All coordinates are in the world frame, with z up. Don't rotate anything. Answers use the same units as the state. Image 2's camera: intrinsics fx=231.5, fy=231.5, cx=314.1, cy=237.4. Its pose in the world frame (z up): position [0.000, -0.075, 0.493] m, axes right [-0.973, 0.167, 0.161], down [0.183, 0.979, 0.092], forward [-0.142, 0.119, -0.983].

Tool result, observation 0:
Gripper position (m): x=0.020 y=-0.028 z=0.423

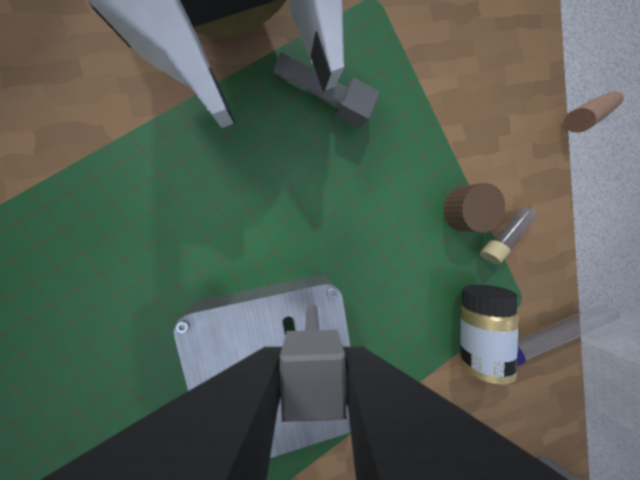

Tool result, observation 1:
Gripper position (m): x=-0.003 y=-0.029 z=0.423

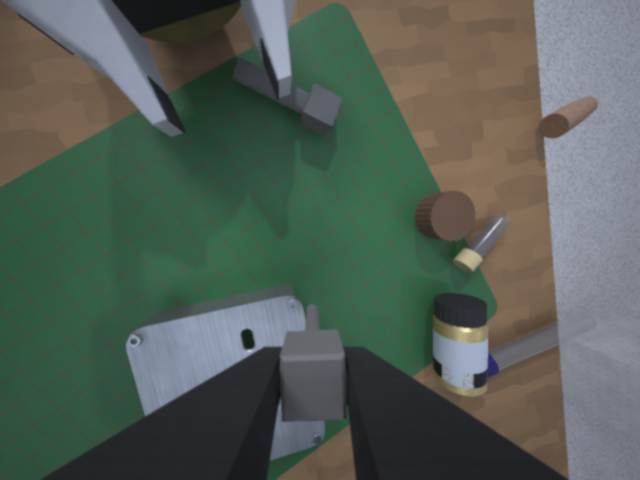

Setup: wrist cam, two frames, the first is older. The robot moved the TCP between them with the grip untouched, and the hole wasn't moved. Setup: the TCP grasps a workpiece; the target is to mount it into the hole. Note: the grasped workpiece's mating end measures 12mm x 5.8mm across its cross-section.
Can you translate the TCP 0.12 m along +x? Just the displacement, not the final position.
x=0.120 y=0.000 z=0.000
